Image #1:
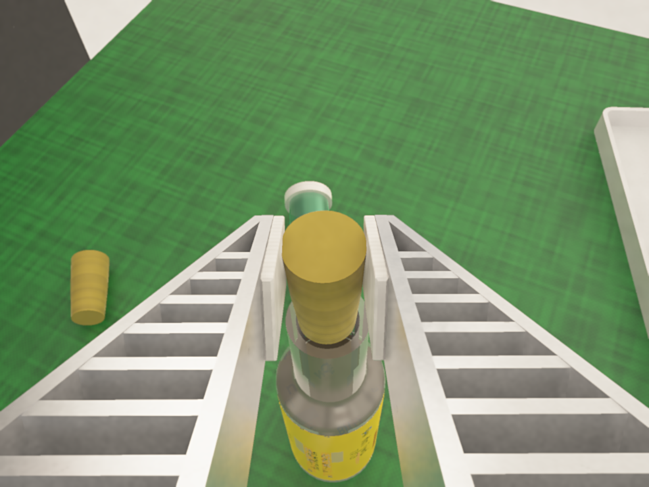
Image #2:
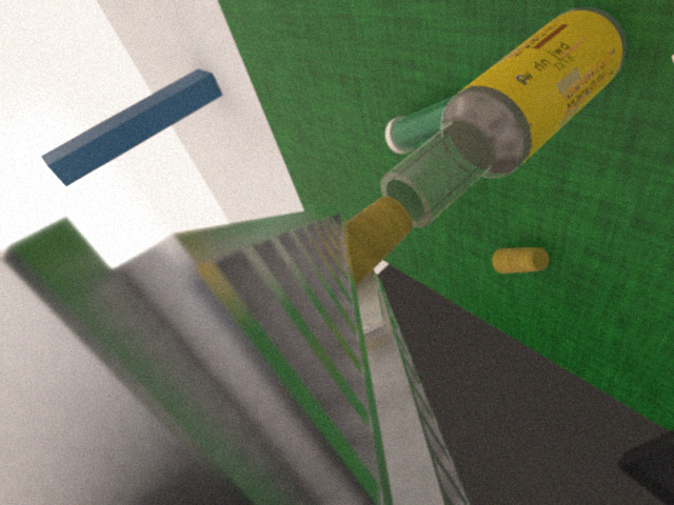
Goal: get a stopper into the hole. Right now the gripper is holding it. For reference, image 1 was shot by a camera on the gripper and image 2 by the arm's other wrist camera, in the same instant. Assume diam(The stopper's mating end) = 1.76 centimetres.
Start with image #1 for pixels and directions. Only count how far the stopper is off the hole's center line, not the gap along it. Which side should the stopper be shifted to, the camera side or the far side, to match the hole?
The far side, 4 mm.
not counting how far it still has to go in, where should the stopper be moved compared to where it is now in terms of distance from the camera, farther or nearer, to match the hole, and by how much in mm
farther, 4 mm
